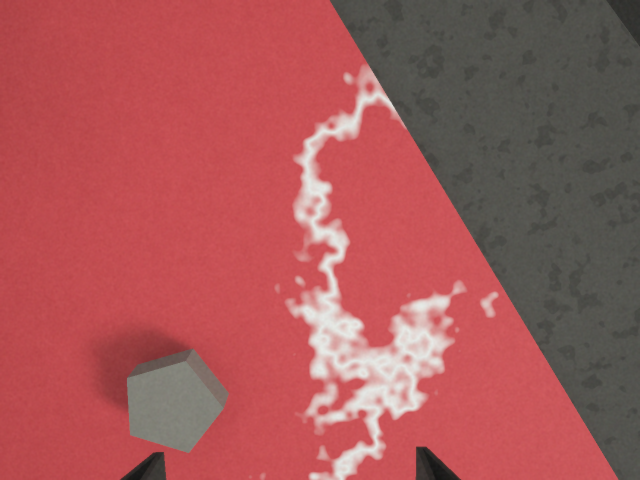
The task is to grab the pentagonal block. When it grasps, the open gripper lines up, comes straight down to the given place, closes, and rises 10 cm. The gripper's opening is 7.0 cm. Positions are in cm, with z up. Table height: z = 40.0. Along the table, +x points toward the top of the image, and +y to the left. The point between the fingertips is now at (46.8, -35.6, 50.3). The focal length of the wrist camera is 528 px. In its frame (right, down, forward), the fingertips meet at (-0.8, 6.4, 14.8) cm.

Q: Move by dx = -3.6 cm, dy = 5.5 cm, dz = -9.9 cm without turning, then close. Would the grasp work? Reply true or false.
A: true

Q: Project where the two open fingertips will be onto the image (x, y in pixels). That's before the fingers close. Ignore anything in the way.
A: (114, 408) and (261, 405)

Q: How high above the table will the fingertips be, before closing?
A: 0.4 cm

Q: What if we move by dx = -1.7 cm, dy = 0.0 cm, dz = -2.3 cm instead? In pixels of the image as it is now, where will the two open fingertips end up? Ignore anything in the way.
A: (188, 474) and (401, 470)

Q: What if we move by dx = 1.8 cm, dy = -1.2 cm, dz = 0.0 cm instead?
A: (205, 412) and (462, 407)
